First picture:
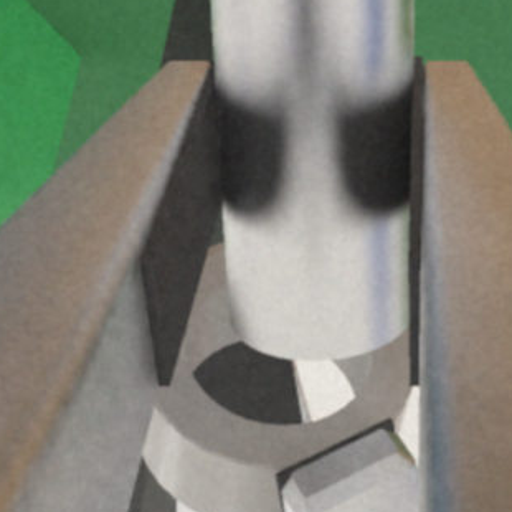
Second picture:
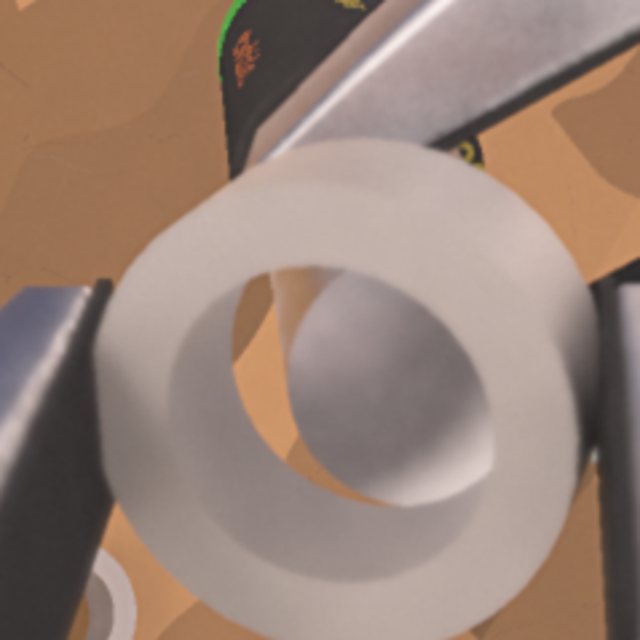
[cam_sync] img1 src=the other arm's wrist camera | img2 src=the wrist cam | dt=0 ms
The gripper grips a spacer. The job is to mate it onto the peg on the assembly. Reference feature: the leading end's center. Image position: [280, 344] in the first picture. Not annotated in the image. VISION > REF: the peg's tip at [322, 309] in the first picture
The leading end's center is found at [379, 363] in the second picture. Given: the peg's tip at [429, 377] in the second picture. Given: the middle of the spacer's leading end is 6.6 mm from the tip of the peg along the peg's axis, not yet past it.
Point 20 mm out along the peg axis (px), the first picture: [325, 441]
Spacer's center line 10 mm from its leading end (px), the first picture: [272, 391]
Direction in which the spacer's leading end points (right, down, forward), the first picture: [0.19, -0.79, -0.58]
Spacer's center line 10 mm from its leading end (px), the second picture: [342, 409]
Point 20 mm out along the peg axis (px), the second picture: [463, 473]
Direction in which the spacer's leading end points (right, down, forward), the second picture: [0.20, -0.31, 0.93]
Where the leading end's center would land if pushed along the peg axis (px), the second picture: [371, 336]
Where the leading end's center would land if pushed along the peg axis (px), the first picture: [278, 300]
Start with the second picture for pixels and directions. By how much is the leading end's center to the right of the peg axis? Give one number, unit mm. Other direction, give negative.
-3.5
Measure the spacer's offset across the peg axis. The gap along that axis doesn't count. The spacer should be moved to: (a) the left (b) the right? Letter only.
b
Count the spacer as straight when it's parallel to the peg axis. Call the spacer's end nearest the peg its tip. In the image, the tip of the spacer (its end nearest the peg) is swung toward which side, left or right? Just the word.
right
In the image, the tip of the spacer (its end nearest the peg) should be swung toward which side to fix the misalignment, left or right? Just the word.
left
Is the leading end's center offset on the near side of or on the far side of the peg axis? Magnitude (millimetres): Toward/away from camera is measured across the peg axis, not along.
5.0 mm to the near side
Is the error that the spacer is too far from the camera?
No
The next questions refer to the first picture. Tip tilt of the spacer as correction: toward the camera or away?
As correction, the tip should be tilted 20° away from the camera.
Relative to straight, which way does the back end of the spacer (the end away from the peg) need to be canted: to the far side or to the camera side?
Camera side
